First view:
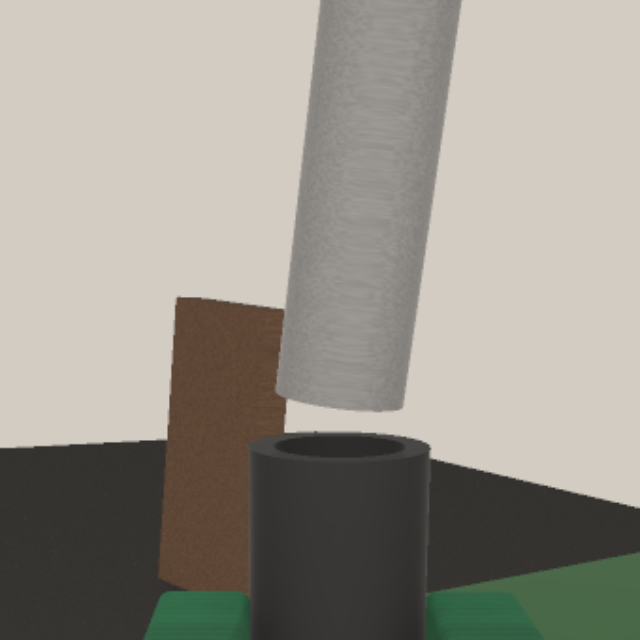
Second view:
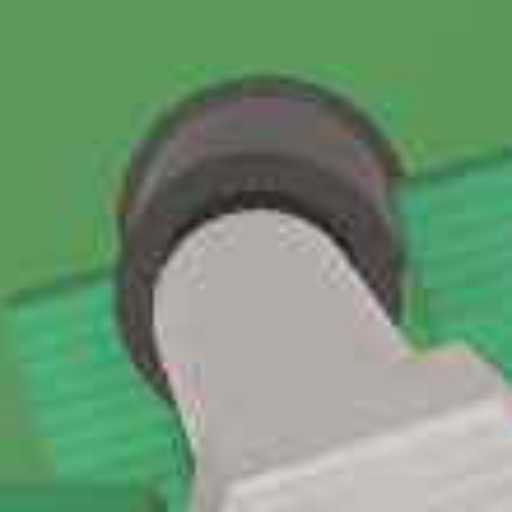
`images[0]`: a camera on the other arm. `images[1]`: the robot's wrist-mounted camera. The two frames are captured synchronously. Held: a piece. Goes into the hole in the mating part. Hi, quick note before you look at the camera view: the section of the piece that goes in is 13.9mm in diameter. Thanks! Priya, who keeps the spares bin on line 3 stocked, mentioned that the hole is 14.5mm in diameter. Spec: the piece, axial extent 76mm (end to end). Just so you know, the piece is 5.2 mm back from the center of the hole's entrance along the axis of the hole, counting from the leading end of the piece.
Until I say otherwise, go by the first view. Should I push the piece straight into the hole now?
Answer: No. Tilt the piece's tail end 7° left, pivoting on its leading end. Then guide it straight in.
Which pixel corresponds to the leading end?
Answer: (339, 398)
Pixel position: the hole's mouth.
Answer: (339, 445)
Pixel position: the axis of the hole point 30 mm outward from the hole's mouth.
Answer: (342, 159)
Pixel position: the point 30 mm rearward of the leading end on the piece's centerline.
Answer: (377, 106)
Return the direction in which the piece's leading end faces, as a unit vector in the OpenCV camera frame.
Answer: [-0.11, 0.95, 0.28]
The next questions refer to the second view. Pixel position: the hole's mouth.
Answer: (258, 294)
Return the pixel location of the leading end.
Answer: (256, 313)
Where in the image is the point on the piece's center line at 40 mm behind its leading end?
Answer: (332, 461)
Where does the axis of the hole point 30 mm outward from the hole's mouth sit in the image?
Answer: (249, 394)
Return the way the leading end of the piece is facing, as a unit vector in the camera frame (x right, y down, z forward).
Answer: [-0.10, -0.22, 0.97]
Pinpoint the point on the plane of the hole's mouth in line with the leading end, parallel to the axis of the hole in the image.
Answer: (258, 298)
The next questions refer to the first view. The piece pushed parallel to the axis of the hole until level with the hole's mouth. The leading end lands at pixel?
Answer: (338, 446)
